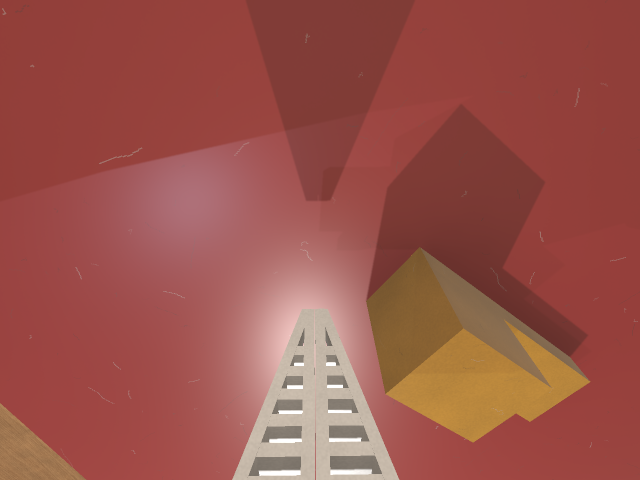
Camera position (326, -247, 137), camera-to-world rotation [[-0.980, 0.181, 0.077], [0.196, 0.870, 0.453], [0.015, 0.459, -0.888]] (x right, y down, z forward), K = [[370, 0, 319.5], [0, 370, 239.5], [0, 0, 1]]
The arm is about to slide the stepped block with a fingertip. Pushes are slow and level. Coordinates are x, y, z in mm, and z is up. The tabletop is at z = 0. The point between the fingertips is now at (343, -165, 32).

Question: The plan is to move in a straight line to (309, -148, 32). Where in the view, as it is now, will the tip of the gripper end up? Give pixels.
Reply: (411, 335)

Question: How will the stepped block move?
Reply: It slides along with almost no turn.

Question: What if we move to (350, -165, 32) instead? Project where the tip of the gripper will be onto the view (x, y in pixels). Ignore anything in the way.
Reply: (293, 317)
